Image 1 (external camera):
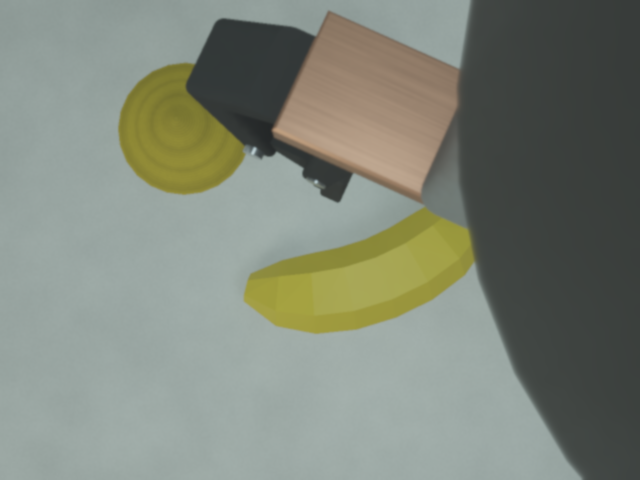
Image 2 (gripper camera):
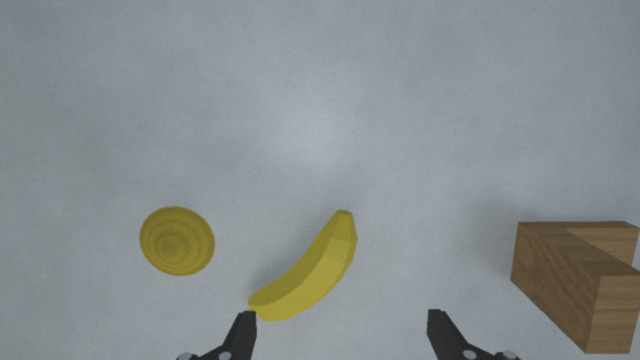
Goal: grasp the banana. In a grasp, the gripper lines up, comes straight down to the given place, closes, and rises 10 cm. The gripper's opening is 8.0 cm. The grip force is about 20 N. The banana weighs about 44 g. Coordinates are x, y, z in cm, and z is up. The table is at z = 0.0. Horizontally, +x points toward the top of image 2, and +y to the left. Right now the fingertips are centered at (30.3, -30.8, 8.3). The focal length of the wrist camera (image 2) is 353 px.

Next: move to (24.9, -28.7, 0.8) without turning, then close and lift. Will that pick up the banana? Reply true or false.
false

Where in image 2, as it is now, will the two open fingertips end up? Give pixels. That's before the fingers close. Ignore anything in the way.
(249, 322) and (361, 321)

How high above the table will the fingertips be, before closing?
0.8 cm
